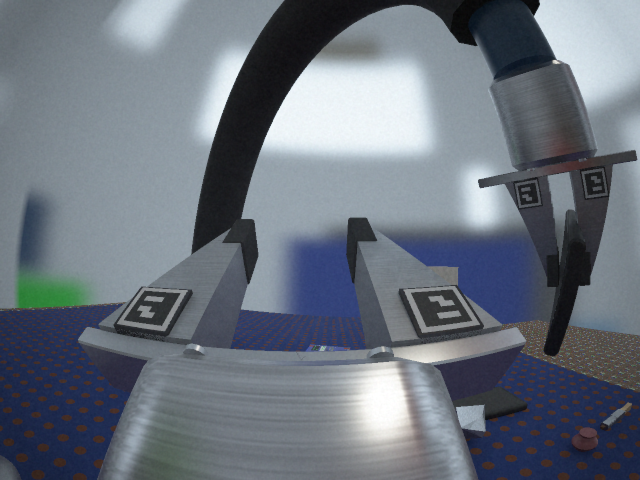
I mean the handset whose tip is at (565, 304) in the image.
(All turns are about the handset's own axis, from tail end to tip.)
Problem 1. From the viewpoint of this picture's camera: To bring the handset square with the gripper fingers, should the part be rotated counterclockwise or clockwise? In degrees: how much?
Counterclockwise, 12°

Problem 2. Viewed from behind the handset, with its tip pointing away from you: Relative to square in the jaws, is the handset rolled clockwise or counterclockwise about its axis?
Counterclockwise

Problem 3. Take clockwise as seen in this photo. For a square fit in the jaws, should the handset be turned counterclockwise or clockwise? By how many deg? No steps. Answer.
Counterclockwise, 12°
